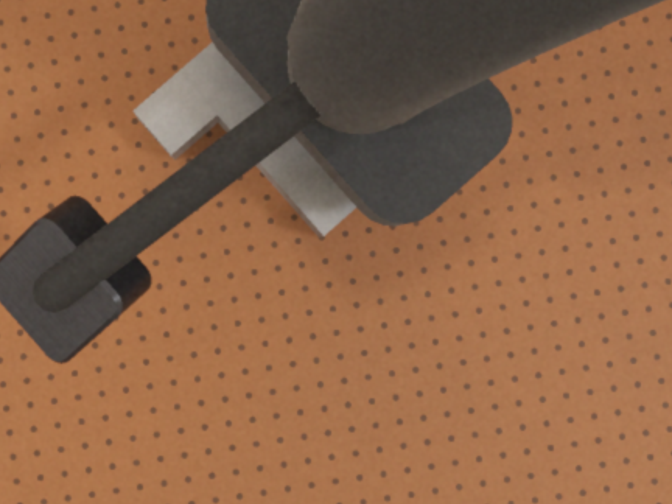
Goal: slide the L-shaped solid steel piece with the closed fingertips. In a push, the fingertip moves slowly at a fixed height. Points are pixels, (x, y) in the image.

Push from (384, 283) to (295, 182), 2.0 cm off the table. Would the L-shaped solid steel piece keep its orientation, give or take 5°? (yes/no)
yes
